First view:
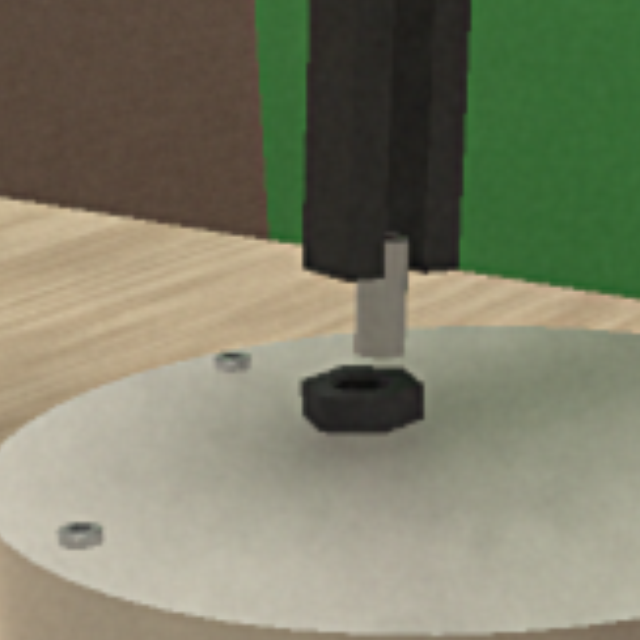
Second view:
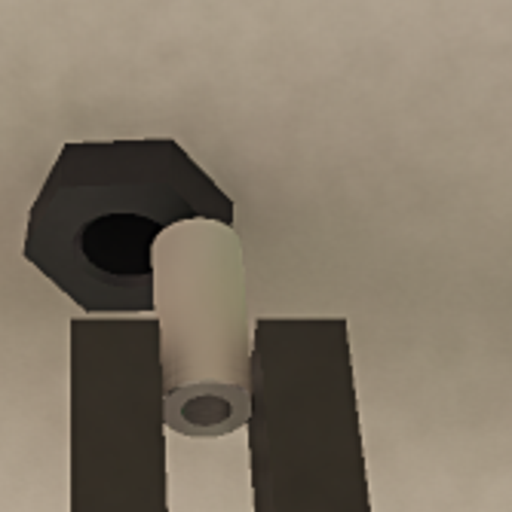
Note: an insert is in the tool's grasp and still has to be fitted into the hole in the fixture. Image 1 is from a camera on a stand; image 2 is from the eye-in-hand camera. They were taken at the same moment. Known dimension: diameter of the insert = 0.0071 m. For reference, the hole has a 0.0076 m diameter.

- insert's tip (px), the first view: (379, 353)
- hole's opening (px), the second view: (125, 251)
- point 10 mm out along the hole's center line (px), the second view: (115, 342)
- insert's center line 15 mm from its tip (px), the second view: (205, 395)
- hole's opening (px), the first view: (361, 381)
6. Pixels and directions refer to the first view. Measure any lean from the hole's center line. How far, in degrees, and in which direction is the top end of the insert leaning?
5° to the right
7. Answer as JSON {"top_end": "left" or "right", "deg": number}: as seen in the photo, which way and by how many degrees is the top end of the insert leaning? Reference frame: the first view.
{"top_end": "right", "deg": 5}
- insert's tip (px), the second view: (196, 249)
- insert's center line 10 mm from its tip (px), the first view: (381, 282)
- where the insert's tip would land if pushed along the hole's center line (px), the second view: (198, 229)
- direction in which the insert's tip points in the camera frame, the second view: [0.00, -0.80, 0.60]
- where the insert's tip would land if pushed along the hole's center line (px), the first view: (379, 368)
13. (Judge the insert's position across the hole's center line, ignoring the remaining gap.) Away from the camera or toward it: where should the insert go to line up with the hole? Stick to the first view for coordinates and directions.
Toward it
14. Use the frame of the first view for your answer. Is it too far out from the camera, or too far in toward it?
Too far out from the camera, 6.1 mm.
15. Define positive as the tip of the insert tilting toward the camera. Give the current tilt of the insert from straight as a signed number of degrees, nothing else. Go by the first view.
4
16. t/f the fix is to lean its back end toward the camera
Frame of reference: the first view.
true
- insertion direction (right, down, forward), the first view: [0.00, 0.92, 0.39]
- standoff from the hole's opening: 2.3 mm
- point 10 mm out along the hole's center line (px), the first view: (358, 311)
